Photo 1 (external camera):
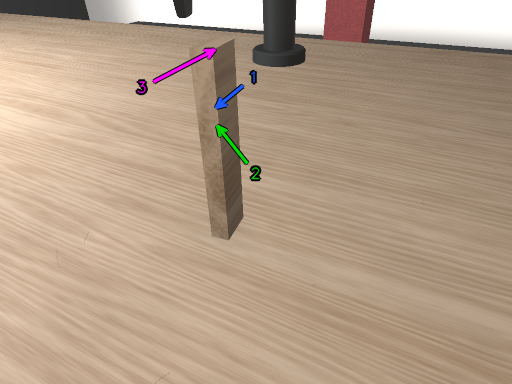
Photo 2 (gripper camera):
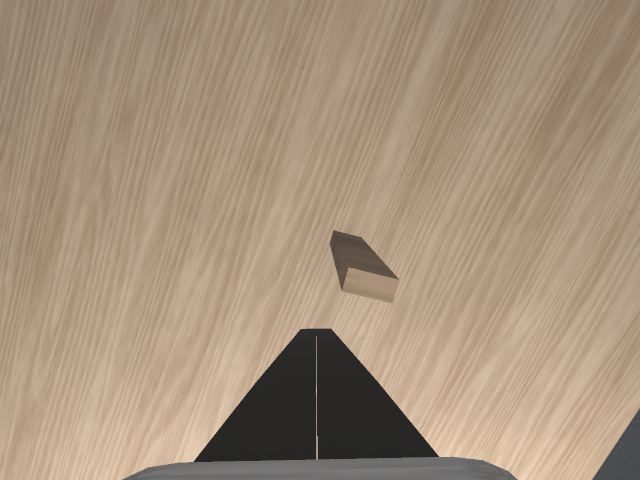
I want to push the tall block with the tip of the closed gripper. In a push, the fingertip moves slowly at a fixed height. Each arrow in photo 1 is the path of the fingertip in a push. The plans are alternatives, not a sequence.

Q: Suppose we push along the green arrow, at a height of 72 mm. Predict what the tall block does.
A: It starts to tip over.

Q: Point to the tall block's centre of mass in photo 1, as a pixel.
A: [221, 149]

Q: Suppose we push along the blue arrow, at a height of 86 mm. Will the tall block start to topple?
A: Yes
